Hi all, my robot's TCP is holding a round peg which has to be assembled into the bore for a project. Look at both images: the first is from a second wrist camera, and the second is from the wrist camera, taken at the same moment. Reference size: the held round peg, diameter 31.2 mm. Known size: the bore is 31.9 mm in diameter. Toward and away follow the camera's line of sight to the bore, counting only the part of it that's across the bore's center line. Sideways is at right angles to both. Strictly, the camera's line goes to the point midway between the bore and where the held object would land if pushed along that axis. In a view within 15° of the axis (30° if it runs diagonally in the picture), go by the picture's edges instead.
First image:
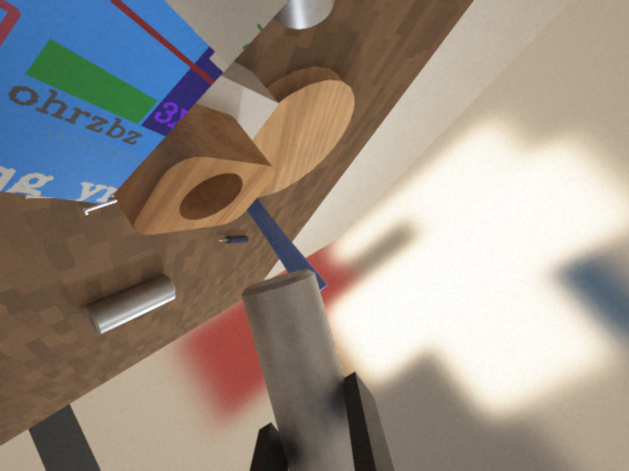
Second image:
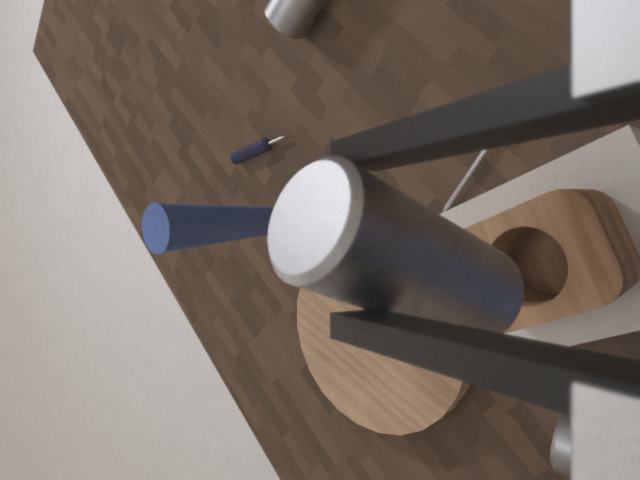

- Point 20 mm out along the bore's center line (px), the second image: (505, 273)
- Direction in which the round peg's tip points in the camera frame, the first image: [-0.28, -0.96, 0.04]
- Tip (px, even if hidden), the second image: (479, 295)
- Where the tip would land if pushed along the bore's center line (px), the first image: (215, 191)
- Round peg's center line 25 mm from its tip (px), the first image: (293, 337)
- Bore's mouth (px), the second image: (524, 266)

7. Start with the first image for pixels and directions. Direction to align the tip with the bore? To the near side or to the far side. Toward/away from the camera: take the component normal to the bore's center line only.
Far side

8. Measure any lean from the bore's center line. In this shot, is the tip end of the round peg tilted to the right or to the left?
It's tilted to the right.
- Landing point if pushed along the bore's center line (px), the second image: (532, 275)
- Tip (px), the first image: (277, 278)
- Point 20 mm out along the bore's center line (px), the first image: (236, 231)
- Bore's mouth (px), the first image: (212, 197)

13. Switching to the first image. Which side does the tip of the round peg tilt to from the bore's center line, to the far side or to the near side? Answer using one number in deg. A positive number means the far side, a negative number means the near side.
-14
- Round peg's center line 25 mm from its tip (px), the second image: (434, 275)
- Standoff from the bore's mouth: 48.6 mm

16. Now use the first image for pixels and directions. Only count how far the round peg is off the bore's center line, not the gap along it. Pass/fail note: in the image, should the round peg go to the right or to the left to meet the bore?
To the left

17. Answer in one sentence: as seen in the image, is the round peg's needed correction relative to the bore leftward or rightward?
Its needed correction is leftward.
